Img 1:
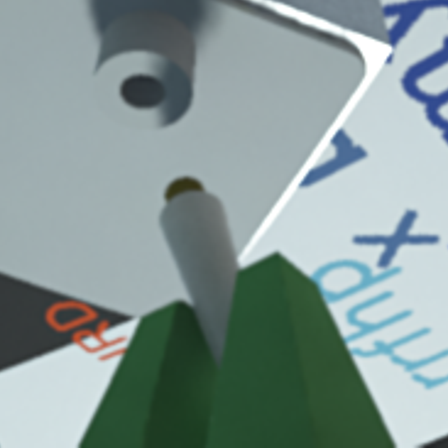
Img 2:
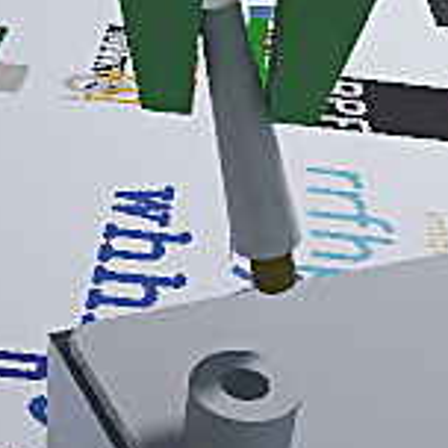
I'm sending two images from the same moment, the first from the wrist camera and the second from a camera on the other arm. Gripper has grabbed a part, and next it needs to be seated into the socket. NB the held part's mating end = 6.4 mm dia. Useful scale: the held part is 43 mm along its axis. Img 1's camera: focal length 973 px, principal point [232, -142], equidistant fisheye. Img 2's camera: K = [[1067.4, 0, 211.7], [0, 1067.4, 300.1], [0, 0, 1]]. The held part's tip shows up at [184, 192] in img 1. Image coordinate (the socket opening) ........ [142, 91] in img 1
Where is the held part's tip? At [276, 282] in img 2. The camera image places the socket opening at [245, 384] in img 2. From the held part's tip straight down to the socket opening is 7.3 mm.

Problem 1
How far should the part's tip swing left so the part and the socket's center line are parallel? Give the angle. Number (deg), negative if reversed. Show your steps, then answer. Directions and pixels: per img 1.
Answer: Tip at [184, 192]
30 mm back along its center line: [224, 311]
If it were straight, that would be at [173, 344]
The difference has a component of 45.4 px right
At about 7.57 px/mm, that's 45.4 / 7.57 = 6.0 mm
Its rear end leans asin(6.0 / 30) = 12° that way, so its tip points left
Answer: -12

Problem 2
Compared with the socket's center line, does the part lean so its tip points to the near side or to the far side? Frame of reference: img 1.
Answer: Far side

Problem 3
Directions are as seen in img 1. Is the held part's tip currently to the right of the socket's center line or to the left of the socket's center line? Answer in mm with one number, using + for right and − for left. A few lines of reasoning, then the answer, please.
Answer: Tip at [184, 192], socket at [142, 91]
Gap along the axis ≈ 7.3 mm
Pushed straight in, it lands at [186, 161]
Its miss has a component of 50.9 px right
Scale that way ≈ 6.32 px/mm
Offset = 50.9 / 6.32 = 8.1 mm
Answer: +8.1

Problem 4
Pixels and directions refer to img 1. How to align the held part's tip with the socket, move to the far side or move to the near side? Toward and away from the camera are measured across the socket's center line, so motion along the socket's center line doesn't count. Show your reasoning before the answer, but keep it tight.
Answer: Img 1: tip at [184, 192], socket at [142, 91]
Img 2: tip at [276, 282], socket at [245, 384]
Let g be the gap along the axis, d the offset away from img 1's camera, and s the offset to the right in img 1
s ≈ 8.0 mm
In img 1 it looks 15.0 mm out along the axis: 0.63 g + 0.78 d - 0.03 s = 15.0
In img 2 it looks 2.2 mm across the axis (right is positive): 0.62 d - 0.78 s = 2.2
Solving: g = 7.3 mm, d = 13.6 mm
Answer: Near side
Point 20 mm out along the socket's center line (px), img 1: [130, 181]
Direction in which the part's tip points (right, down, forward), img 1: [-0.21, -0.22, 0.95]
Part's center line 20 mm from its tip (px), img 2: [251, 163]
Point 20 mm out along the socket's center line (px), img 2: [263, 263]
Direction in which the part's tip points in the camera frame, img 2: [0.20, 0.80, 0.56]
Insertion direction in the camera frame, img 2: [-0.10, 0.82, 0.56]
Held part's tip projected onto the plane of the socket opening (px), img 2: [269, 322]
